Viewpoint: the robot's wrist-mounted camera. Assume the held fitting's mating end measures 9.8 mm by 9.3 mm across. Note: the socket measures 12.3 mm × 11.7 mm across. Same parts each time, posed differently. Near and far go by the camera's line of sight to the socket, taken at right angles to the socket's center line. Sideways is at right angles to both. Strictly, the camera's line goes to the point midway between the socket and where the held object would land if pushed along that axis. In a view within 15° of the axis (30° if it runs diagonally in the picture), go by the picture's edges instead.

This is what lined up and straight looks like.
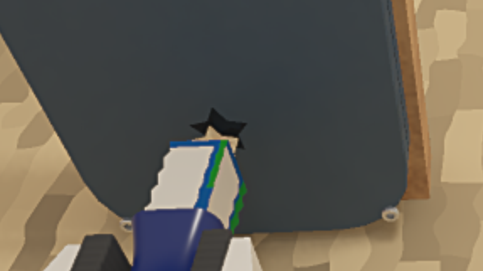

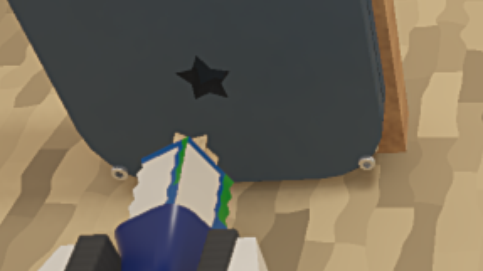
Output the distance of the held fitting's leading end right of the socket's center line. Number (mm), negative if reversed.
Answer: 2.3
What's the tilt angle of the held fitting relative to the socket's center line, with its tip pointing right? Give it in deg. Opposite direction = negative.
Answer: -5
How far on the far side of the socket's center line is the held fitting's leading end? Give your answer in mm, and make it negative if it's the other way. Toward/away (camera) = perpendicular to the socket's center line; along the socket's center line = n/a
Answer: 0.8
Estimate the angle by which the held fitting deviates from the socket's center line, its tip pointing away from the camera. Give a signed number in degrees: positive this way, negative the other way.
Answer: 4
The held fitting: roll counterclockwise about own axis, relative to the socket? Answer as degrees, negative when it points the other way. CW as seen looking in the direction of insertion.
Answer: 23

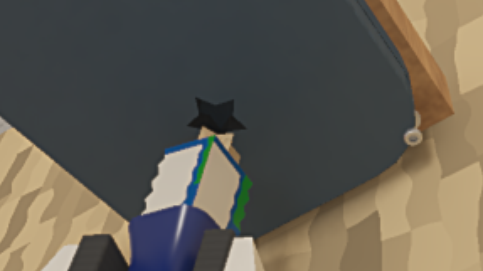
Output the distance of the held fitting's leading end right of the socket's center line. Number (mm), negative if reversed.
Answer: 0.7
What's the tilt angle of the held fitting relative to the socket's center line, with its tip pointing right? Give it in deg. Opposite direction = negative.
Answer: 6
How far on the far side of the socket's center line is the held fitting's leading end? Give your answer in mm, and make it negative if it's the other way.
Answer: 2.6
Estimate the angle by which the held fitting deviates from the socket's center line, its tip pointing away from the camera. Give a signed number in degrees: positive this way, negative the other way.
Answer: -6
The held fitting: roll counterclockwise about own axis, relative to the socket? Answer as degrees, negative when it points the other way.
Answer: -8

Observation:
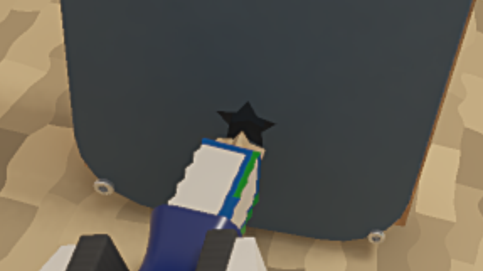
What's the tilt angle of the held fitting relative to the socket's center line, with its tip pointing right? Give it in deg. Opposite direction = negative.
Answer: 6
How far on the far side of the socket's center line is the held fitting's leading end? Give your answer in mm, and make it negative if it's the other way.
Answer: 2.6
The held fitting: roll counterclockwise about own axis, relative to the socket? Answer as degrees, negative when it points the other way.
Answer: 2

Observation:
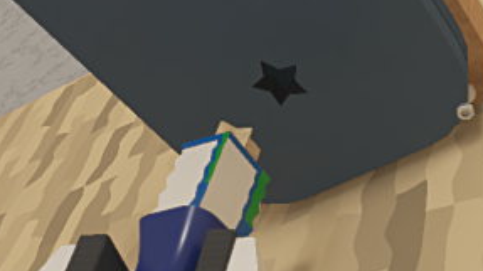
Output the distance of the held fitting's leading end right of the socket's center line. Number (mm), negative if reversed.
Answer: -5.3
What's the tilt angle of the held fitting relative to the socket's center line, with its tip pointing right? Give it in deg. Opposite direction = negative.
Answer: 4
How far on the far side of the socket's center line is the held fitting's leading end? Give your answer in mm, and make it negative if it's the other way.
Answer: 4.0
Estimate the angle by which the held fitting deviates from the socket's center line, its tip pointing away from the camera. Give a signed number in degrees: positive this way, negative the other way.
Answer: -5
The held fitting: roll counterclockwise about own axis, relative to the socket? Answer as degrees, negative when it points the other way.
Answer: -6

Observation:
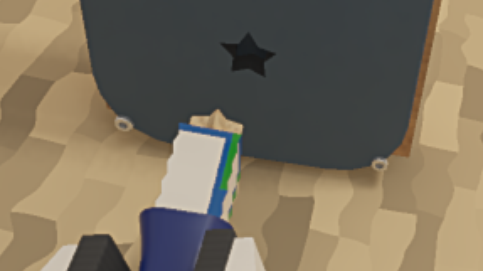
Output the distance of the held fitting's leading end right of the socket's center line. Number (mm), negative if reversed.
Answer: -1.8
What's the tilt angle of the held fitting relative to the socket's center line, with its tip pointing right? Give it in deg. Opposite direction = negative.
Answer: -2
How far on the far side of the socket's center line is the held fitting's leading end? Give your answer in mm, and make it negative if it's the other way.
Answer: -0.1
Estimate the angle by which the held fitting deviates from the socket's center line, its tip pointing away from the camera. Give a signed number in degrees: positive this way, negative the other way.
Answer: -7
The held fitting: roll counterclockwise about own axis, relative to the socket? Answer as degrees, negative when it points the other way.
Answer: -2

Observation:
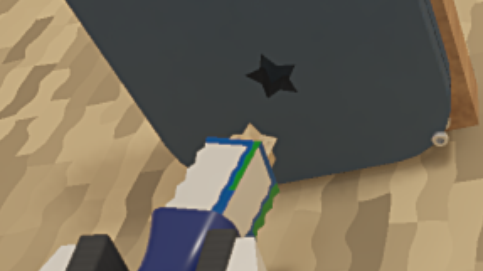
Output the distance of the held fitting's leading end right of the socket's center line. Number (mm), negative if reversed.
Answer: 0.1
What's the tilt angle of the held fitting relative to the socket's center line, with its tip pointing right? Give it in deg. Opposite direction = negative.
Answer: 9
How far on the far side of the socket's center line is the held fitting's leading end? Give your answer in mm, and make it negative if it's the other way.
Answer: -1.5
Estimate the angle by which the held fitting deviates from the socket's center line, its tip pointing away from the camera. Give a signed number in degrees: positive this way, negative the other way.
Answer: -6
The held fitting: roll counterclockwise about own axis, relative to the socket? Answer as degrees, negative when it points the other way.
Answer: -10

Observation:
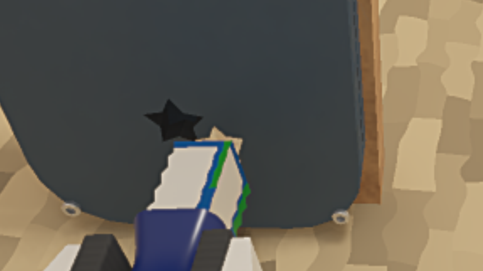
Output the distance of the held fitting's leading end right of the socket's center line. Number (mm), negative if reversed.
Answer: 9.7
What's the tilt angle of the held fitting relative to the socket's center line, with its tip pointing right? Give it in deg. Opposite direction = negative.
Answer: 1
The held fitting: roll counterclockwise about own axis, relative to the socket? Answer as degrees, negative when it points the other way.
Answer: 6
